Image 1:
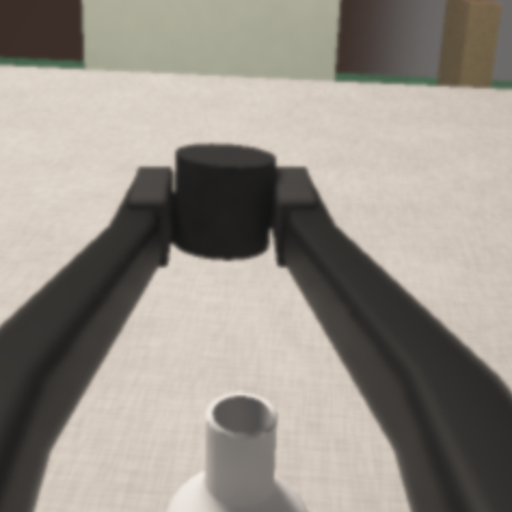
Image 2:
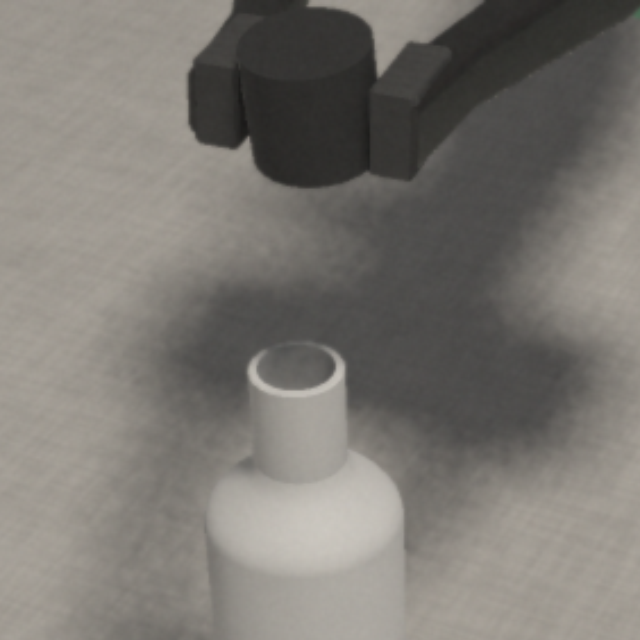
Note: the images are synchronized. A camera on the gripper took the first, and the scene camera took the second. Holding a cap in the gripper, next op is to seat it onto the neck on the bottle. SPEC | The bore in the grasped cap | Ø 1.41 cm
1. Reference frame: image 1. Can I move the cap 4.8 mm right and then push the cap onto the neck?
Not yet. Tilt the cap's back end 2 deg left and 5 deg to the near side, pivoting on its lower end. Then make that move, and slide it straight on.

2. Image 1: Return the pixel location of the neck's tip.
(241, 413)

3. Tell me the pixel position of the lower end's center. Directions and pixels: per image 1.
(219, 243)

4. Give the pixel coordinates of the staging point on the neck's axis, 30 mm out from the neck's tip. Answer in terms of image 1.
(246, 268)

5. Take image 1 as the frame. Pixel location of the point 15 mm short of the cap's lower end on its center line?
(225, 158)

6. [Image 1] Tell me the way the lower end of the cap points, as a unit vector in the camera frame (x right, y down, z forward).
[-0.07, 0.97, 0.22]

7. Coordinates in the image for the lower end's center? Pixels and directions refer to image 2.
(319, 151)

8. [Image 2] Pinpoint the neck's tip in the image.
(296, 367)

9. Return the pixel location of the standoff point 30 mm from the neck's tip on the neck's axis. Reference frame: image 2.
(286, 177)

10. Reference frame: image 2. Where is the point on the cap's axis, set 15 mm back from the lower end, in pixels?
(305, 48)

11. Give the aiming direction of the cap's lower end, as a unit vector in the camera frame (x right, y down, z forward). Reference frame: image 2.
[0.10, 0.72, 0.69]

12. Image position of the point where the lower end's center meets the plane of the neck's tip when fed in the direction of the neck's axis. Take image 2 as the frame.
(328, 374)

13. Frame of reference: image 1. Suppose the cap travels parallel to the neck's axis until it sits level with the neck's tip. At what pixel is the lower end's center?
(216, 412)
